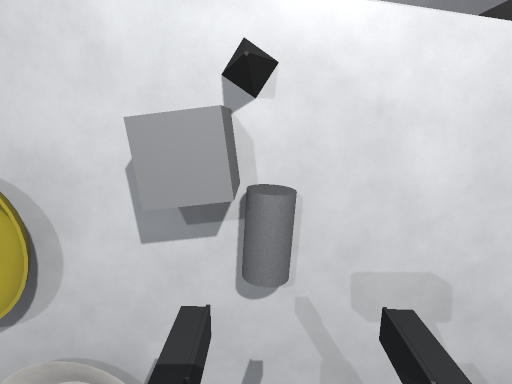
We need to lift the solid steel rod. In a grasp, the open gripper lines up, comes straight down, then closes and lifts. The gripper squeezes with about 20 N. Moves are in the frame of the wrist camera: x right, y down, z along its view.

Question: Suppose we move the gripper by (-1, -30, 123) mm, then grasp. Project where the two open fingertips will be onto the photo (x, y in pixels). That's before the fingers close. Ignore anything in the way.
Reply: (234, 207) and (309, 208)

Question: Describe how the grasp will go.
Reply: It slips out of the fingers as they lift.

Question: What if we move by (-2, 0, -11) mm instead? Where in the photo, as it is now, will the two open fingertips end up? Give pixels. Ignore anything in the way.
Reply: (197, 336) and (387, 340)

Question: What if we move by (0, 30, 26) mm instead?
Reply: (220, 367) and (353, 370)

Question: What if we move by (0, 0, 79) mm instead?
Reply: (230, 263) and (324, 264)
